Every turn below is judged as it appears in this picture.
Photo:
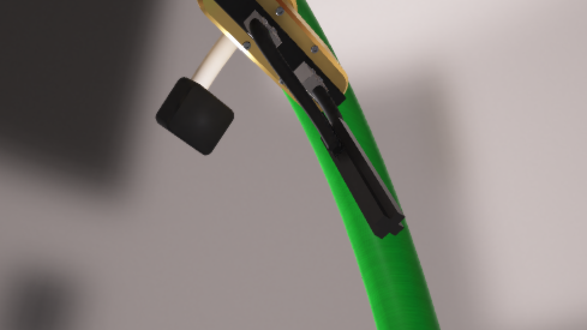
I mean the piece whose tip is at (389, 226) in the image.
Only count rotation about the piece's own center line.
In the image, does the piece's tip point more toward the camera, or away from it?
Toward
